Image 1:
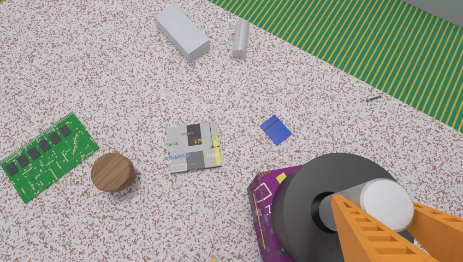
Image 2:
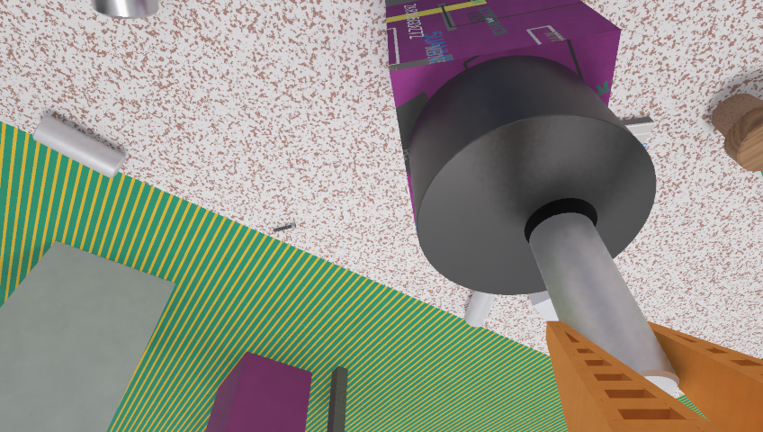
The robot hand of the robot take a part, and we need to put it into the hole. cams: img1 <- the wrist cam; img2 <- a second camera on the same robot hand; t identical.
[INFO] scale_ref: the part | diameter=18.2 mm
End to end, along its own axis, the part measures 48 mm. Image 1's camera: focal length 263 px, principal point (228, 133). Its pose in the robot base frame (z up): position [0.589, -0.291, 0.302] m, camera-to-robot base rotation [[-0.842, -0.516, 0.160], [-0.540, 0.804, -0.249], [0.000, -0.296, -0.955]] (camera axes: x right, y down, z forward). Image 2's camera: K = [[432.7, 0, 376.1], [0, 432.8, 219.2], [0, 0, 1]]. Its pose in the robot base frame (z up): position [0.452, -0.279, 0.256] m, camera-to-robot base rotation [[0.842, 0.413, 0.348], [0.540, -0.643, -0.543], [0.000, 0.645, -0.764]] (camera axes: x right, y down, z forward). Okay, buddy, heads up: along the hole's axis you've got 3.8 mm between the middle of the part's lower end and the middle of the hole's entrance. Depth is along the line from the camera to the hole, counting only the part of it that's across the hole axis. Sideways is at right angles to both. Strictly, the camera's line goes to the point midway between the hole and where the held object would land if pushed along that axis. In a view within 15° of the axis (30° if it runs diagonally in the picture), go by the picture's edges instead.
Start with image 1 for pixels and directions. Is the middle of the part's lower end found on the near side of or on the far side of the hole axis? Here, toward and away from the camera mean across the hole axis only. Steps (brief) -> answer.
Image 1: leading end at (336, 212), hole at (330, 212)
Image 2: leading end at (560, 233), hole at (560, 226)
Let g be the gap along the axis, d the offset away from image 1's camera, and s the offset downward in image 1
s ≈ 0.4 mm
In image 1 it looks 2.6 mm out along the axis: 0.35 g + 0.94 d = 2.6
In image 2 it looks 2.0 mm out along the axis: 0.72 g - 0.37 d - 0.59 s = 2.0
Solving: g = 3.8 mm, d = 1.4 mm
=> far side
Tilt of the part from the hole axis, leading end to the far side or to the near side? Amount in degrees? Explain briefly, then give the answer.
Leading end at (336, 212)
30 mm back along its center line: (363, 208)
If it were straight, that would be at (365, 212)
The difference has a component of 1.3 px to the near side
At about 2.46 px/mm, that's 1.3 / 2.46 = 0.5 mm
Its tail end leans asin(0.5 / 30) = 1° that way, so its leading end points to the far side
=> 1° to the far side
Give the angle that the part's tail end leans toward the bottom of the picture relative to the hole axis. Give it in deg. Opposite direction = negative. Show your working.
Leading end at (336, 212)
30 mm back along its center line: (363, 208)
If it were straight, that would be at (365, 212)
The difference has a component of 4.0 px toward the top of the picture
At about 2.6 px/mm, that's 4.0 / 2.6 = 1.5 mm
Its tail end leans asin(1.5 / 30) = 3° that way, so its leading end points toward the bottom of the picture
=> -3
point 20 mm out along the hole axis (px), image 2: (584, 275)
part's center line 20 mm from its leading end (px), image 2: (585, 287)
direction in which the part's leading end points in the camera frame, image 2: [-0.02, -0.68, 0.73]
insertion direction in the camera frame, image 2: [0.00, -0.65, 0.76]
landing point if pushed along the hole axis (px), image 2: (556, 225)
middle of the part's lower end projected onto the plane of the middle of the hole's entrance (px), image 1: (333, 212)
